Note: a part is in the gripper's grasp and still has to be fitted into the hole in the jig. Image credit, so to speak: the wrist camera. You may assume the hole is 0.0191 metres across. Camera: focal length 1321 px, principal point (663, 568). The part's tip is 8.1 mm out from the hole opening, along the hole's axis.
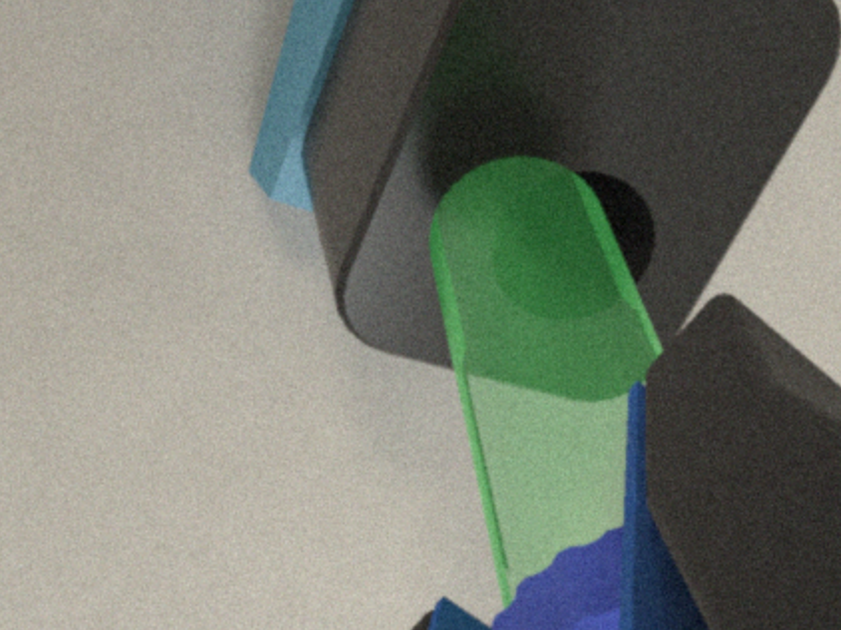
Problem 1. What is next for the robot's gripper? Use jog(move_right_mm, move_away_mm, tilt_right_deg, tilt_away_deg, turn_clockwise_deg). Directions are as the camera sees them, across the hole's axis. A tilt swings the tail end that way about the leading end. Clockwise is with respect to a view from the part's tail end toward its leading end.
jog(5.1, 9.8, 3, 6, 0)
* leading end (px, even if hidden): (517, 237)
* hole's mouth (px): (574, 248)
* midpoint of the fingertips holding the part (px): (643, 577)
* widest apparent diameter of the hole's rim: 168 px
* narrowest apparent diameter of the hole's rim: 142 px
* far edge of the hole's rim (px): (602, 310)
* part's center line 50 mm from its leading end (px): (613, 542)
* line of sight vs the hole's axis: 35°
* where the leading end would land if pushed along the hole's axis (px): (500, 198)
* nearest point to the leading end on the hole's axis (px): (593, 287)
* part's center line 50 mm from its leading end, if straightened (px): (661, 570)
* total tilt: 6°
